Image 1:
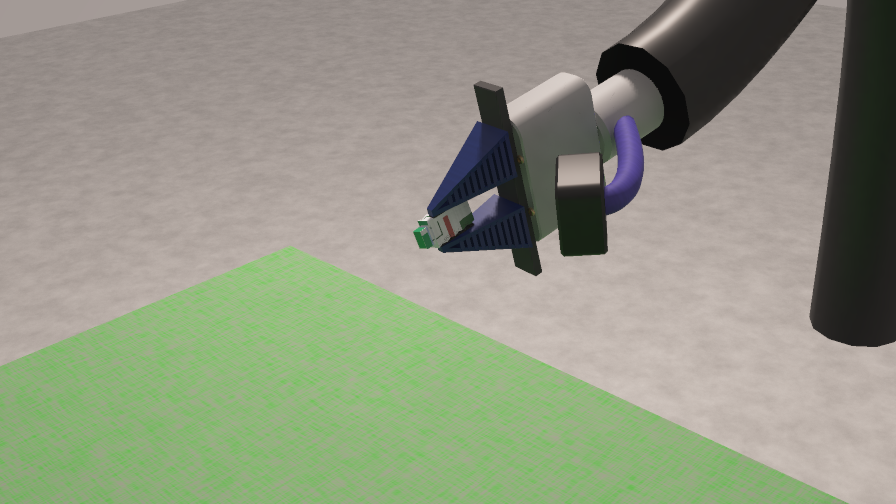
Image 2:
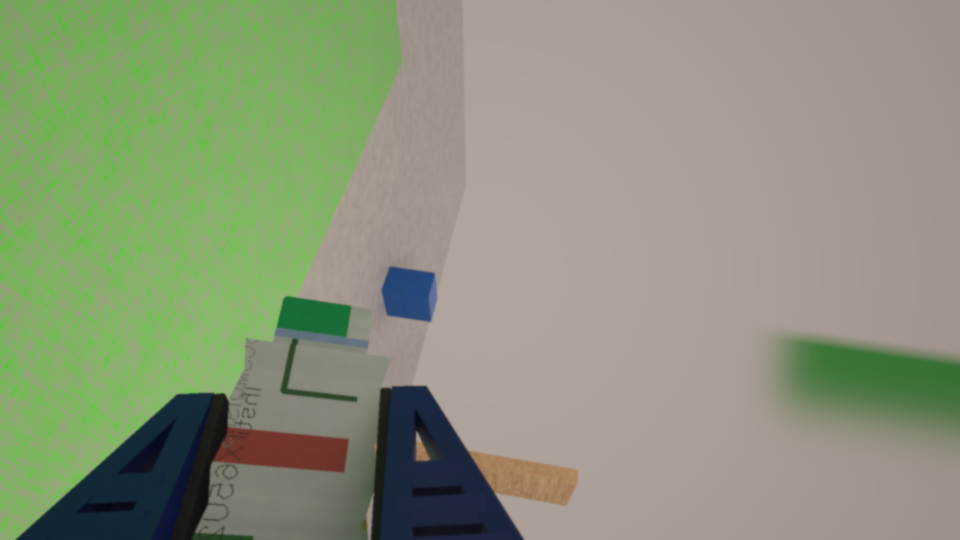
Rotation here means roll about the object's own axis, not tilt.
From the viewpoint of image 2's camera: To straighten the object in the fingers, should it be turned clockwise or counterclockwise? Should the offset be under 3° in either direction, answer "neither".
Counterclockwise

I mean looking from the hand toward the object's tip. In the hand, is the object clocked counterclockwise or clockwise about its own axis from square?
Clockwise

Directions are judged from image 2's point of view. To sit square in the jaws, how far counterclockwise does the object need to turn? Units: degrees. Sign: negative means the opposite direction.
+13

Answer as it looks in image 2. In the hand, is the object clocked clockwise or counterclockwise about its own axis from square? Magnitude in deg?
13° clockwise
